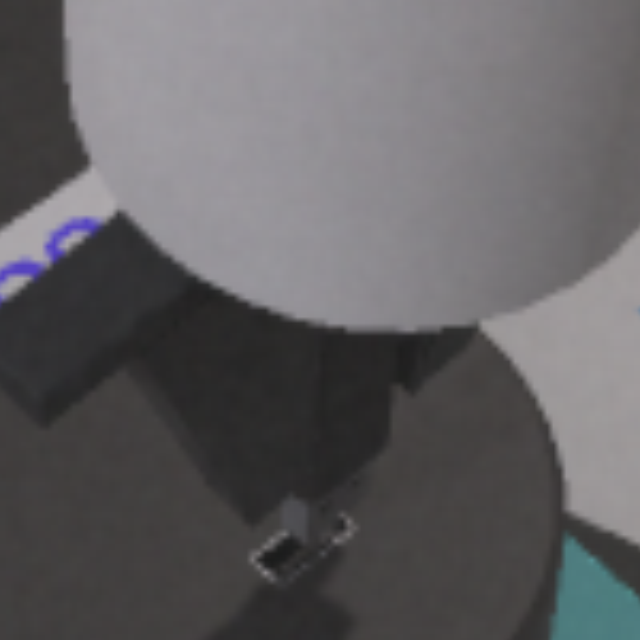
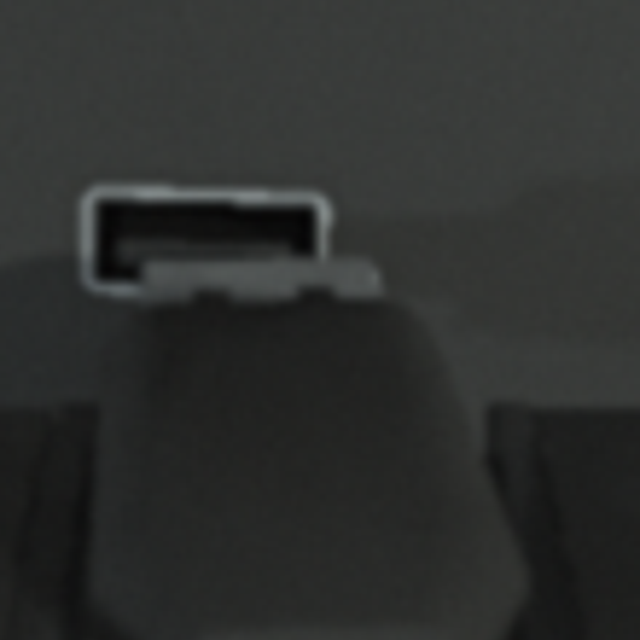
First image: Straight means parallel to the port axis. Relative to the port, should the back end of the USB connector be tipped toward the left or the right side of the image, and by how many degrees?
Toward the left side, 2 degrees
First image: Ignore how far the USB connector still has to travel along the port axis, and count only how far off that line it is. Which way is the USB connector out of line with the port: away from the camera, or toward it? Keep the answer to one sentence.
It is out of line away from the camera.
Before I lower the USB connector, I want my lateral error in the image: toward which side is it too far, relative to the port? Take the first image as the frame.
The right.
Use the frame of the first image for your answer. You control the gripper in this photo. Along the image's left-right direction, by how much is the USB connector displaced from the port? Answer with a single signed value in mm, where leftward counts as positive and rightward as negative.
-3 mm
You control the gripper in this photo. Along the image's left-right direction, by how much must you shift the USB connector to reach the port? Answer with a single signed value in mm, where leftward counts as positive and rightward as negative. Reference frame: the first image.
+3 mm
